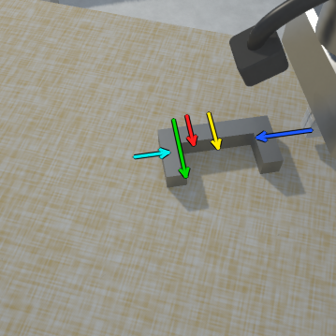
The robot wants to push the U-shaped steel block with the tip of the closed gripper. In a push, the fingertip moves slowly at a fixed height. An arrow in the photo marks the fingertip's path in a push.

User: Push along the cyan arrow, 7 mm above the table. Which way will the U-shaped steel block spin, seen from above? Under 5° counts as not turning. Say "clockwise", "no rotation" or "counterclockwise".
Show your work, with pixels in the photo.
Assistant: The push goes from (134, 156) to (168, 152).
In the photo, it goes mostly right.
The center of mass is at (216, 144).
The push's line passes through the center of mass.
Pushing right, through the center of mass, slides it with almost no turn.
Answer: no rotation
